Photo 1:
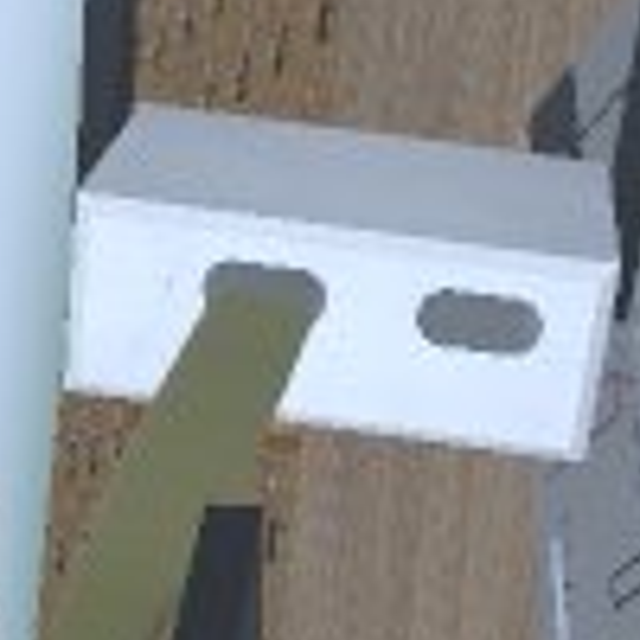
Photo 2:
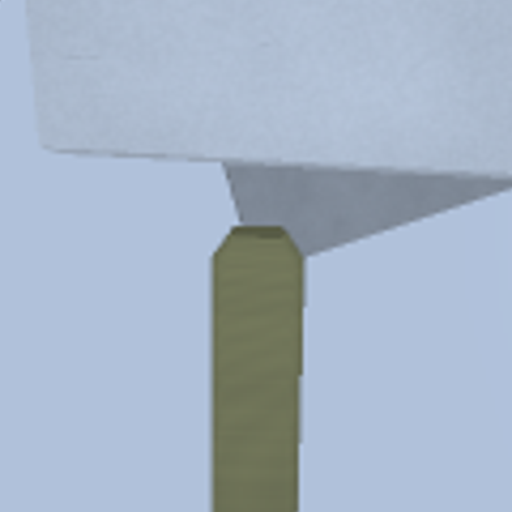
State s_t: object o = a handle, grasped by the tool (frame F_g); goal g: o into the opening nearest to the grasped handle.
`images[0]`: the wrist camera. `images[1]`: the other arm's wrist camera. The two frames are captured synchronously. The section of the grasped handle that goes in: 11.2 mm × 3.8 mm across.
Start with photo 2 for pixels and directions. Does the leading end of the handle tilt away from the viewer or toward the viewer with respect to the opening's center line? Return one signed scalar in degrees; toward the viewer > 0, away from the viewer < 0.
0

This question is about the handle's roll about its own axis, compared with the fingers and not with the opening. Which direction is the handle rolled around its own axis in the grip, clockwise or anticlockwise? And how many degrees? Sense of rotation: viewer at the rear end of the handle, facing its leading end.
10 deg clockwise

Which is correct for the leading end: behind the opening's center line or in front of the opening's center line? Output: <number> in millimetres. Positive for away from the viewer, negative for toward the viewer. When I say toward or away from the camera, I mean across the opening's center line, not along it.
-3

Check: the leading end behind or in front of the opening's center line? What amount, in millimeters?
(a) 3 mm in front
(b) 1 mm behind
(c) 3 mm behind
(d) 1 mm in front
a
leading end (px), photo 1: (266, 302)
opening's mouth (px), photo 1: (264, 293)
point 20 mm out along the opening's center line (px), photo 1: (243, 352)
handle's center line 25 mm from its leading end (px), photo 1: (227, 381)
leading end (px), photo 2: (258, 231)
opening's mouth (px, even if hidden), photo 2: (251, 134)
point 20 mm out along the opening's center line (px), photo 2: (255, 275)
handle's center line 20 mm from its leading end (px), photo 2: (256, 367)
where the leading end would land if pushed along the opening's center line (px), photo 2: (256, 148)
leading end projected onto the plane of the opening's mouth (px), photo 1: (277, 270)
